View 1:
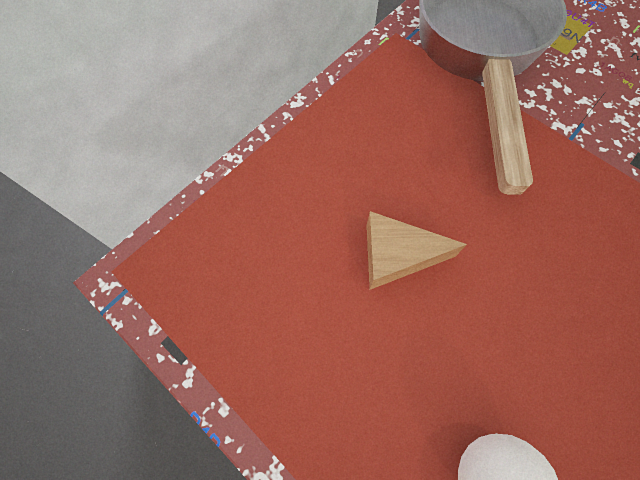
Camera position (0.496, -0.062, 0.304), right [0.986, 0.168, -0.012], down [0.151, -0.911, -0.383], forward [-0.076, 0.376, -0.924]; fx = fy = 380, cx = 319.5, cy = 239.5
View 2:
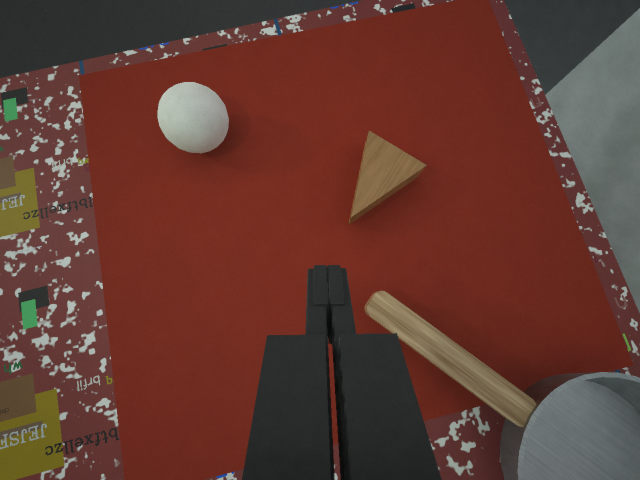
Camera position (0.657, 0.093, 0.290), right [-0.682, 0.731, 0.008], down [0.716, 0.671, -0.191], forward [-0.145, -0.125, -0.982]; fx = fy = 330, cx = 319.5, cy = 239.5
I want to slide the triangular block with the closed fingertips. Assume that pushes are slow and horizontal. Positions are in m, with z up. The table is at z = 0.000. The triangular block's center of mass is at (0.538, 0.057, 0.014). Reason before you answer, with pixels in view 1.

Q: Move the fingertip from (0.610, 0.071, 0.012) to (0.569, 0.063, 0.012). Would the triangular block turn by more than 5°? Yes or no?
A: Center of mass: (400, 250)
Path: (489, 249) to (438, 250)
The line of the push goes through the center of mass.
That leaves almost no lever to turn it.
Answer: No
